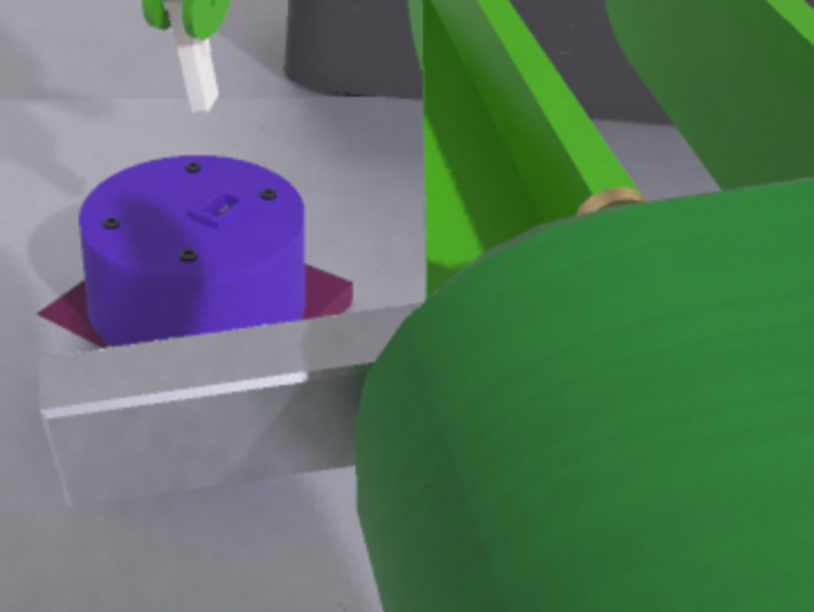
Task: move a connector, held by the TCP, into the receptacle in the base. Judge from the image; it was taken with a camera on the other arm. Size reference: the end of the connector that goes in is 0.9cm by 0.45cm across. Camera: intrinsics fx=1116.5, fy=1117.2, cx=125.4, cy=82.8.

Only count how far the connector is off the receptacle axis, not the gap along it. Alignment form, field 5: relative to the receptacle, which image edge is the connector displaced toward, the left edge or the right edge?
Left edge
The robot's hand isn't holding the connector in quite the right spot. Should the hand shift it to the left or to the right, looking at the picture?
It should shift it to the right.
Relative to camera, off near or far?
Far
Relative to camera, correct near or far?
Near
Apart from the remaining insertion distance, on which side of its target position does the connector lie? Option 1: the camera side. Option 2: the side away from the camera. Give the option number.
2
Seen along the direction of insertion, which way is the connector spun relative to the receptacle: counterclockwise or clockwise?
It's spun counterclockwise.
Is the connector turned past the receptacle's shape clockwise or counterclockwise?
counterclockwise
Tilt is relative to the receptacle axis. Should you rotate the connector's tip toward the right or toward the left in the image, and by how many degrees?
Toward the left, 9°
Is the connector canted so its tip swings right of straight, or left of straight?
Right
